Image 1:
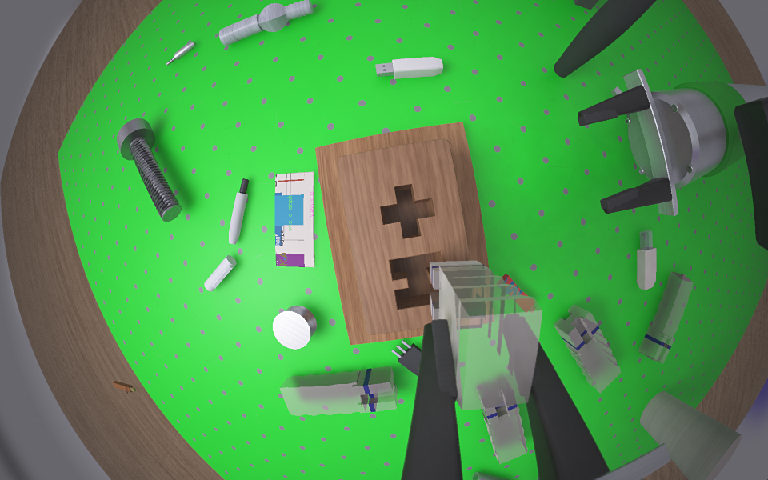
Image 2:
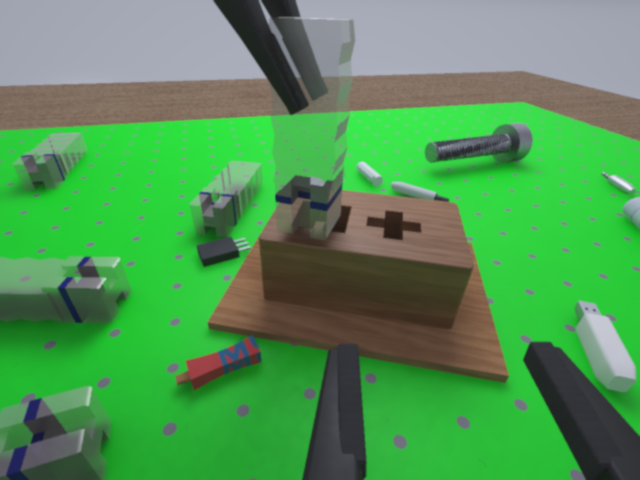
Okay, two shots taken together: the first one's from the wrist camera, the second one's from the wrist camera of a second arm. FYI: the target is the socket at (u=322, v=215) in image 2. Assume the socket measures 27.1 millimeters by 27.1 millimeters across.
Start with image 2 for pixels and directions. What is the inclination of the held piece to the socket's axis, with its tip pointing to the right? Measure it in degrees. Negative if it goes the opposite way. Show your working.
Tip at (309, 223)
50 mm back along its center line: (311, 116)
If it were straight, that would be at (311, 117)
The difference has a component of 0.4 px to the left
At about 2.49 px/mm, that's 0.4 / 2.49 = 0.2 mm
Its rear end leans asin(0.2 / 50) = 0° that way
=> 0

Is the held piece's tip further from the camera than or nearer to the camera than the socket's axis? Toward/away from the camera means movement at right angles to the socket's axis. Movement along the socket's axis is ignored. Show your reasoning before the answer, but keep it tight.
Image 2: tip at (309, 223), socket at (322, 215)
Image 1: tip at (453, 283), socket at (419, 281)
Let g be the gap along the axis, d the offset away from image 2's camera, and s the offset to the right in image 2
s ≈ -6.3 mm
In image 2 it looks -4.2 mm out along the axis: 0.86 g + 0.51 d + 0.01 s = -4.2
In image 1 it looks 16.2 mm across the axis (right is positive): -1.0 d - 0.06 s = 16.2
Solving: g = 4.6 mm, d = -15.8 mm
=> Nearer

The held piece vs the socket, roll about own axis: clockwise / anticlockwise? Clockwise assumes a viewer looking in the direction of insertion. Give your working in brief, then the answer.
Across its tip, its midline runs from (288, 219) to (332, 228)
Matched to the socket, that would run from (287, 221) to (333, 226)
So it's rolled about 8° clockwise
=> Clockwise

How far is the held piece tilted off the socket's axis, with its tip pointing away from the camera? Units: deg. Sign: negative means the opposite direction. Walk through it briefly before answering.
If it were straight, the held piece would be seen about 58° from end-on
It's seen about 60° from end-on
Its rear end leans 60 - 58 = 2° further from the camera, so its tip points nearer to the camera
=> -2

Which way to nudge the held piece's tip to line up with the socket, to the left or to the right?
Right

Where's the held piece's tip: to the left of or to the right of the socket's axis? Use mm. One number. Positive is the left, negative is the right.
+6.3

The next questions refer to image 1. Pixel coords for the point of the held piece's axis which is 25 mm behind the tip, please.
(461, 297)

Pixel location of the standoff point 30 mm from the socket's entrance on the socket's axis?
(423, 295)

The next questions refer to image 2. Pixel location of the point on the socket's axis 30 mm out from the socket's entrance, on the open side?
(324, 161)

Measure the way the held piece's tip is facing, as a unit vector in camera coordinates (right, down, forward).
[-0.02, 0.84, 0.54]

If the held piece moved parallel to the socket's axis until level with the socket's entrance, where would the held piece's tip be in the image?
(309, 232)

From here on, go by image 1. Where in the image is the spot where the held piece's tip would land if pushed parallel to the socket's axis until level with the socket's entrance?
(451, 282)

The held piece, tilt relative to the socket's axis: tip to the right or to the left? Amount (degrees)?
2° right

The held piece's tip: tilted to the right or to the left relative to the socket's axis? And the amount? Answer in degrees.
2° right
